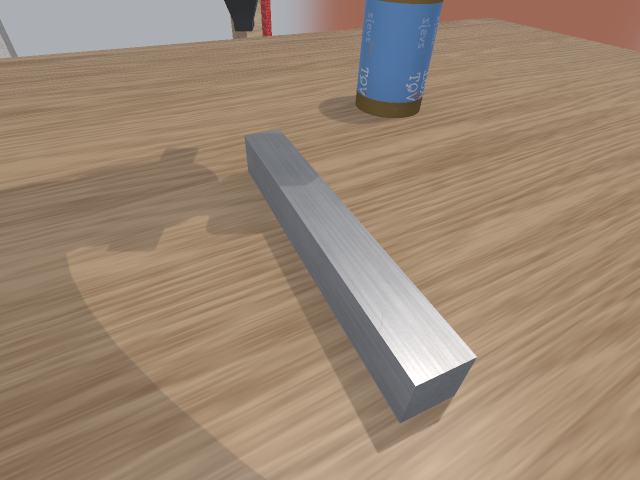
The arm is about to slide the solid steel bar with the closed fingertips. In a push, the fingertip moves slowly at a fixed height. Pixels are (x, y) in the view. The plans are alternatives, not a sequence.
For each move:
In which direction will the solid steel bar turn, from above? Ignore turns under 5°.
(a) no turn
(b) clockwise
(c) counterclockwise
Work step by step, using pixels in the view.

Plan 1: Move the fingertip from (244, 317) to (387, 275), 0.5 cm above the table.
Center of mass: (320, 230)
Looking along the push, its line passes 3.5 cm right of the center of mass.
Pushing on the right turns it counterclockwise.
Answer: c

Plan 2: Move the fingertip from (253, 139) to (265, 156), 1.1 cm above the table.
Center of mass: (320, 230)
The line of the push goes through the center of mass.
That leaves almost no lever to turn it.
Answer: a

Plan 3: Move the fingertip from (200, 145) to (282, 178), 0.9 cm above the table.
Center of mass: (320, 230)
Looking along the push, its line passes 3.5 cm left of the center of mass.
Pushing on the left turns it clockwise.
Answer: b

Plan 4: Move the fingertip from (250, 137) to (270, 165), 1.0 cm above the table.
Center of mass: (320, 230)
The line of the push goes through the center of mass.
That leaves almost no lever to turn it.
Answer: a

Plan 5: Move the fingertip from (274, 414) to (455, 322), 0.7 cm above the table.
Center of mass: (320, 230)
Looking along the push, its line passes 7.5 cm right of the center of mass.
Pushing on the right turns it counterclockwise.
Answer: c

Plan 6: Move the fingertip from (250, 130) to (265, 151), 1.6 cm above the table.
Center of mass: (320, 230)
The line of the push goes through the center of mass.
That leaves almost no lever to turn it.
Answer: a
